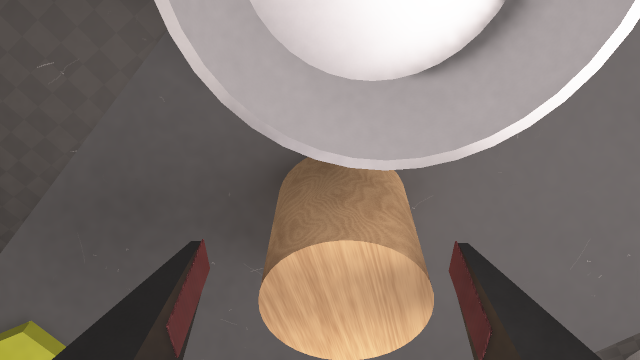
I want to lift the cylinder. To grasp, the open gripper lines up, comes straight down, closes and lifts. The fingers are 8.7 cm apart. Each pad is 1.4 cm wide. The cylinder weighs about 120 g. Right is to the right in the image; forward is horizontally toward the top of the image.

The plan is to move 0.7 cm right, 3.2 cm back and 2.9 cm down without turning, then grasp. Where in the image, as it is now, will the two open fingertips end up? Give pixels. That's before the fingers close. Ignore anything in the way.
(249, 264) and (438, 265)

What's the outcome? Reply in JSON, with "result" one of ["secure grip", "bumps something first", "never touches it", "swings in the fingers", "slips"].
{"result": "secure grip"}
